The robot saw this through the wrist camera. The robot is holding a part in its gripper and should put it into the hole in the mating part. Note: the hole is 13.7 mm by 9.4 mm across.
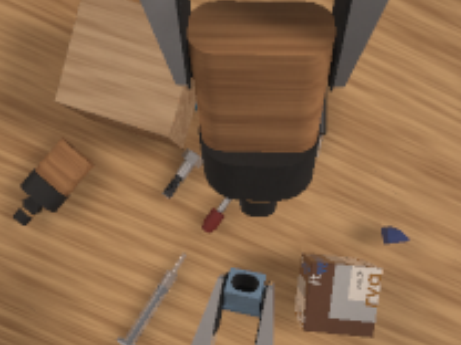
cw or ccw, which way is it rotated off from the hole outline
ccw

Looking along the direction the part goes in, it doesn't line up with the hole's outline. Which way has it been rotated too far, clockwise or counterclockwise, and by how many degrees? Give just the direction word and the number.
counterclockwise 10.3

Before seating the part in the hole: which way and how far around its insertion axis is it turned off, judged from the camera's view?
counterclockwise 10.3°

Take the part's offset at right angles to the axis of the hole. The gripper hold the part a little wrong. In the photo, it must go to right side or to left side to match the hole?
Left side

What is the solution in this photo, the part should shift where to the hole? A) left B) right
A

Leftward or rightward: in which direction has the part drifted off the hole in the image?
Rightward
